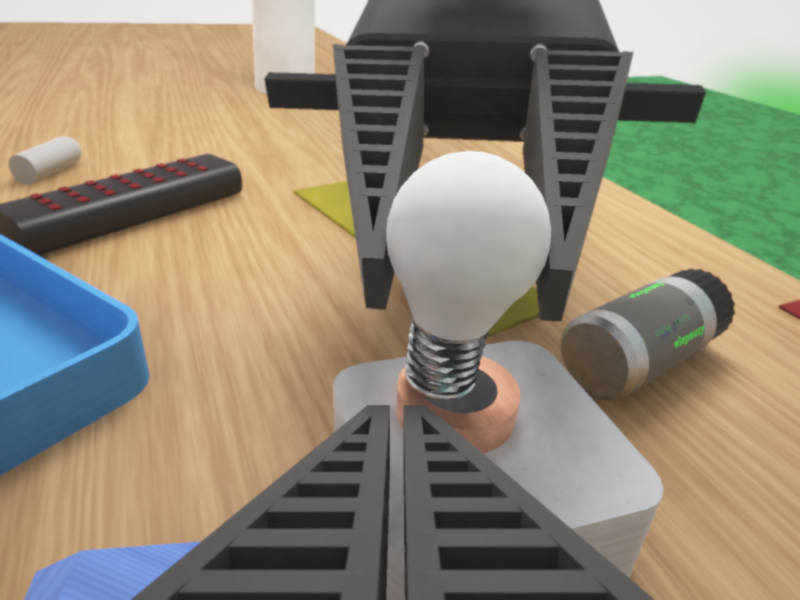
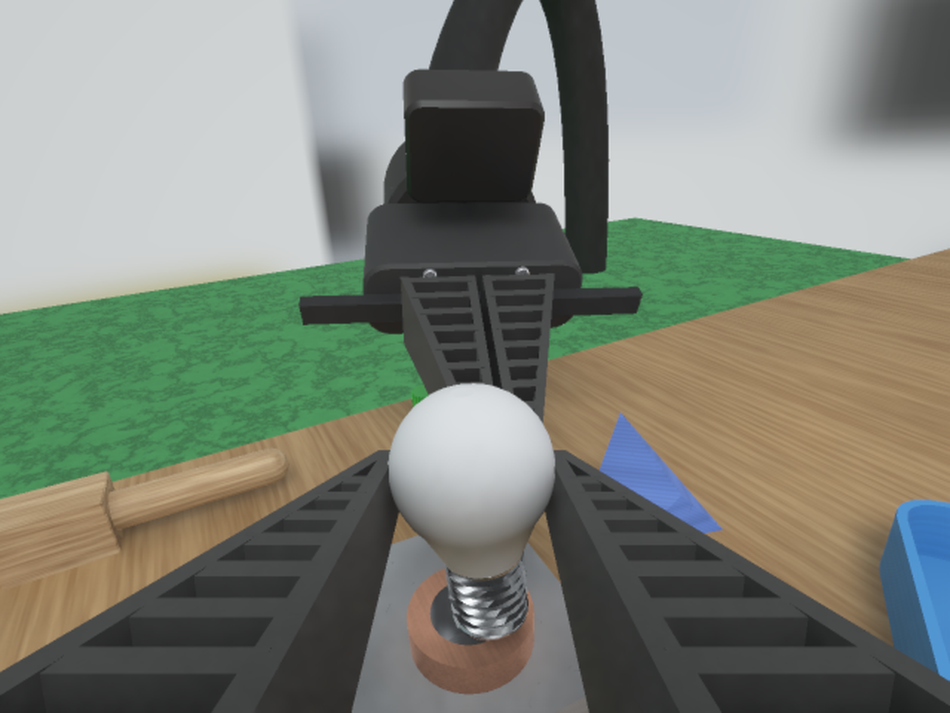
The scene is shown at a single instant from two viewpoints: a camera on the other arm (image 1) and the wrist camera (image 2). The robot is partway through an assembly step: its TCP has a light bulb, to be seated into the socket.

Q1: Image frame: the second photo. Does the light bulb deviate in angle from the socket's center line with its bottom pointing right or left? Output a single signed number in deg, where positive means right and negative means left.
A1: 4
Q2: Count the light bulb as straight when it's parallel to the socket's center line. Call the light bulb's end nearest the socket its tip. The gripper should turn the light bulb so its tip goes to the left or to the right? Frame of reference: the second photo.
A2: So the tip goes to the left.
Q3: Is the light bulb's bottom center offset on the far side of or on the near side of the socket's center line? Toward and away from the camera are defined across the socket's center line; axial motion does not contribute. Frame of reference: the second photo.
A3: Near side
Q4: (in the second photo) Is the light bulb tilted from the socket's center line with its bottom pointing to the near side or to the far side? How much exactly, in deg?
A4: 2 degrees to the near side
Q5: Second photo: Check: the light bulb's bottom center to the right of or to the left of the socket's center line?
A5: Right
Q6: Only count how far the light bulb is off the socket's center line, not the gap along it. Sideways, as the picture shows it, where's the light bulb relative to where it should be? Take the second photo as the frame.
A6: Too far right
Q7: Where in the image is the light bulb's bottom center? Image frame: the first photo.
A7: (439, 376)
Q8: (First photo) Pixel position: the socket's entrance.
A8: (458, 386)
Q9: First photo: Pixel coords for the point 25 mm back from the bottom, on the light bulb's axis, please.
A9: (457, 285)
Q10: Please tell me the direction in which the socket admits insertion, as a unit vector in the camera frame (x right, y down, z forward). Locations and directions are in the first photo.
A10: [-0.05, 0.86, 0.52]
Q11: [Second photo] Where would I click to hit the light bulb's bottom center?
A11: (490, 609)
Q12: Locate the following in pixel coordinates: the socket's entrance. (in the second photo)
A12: (470, 609)
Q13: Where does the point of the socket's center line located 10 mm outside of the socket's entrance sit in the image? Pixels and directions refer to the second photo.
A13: (467, 575)
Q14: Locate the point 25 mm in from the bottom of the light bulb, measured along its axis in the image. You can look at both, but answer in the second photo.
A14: (478, 515)
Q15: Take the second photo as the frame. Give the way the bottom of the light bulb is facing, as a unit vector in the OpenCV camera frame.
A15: [0.11, 0.93, 0.36]
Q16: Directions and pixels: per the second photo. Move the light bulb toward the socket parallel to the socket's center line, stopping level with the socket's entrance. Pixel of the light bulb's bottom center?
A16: (490, 613)
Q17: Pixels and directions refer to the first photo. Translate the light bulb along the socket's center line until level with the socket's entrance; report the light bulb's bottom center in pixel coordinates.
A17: (439, 380)
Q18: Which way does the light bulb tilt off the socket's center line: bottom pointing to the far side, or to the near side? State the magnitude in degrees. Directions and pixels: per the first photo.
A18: 2 degrees to the far side
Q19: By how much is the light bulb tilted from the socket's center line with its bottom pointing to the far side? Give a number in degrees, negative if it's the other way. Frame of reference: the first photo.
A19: 2
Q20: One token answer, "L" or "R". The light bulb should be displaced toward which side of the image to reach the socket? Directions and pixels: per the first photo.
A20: R
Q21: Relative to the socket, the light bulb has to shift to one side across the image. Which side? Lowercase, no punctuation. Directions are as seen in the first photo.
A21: right
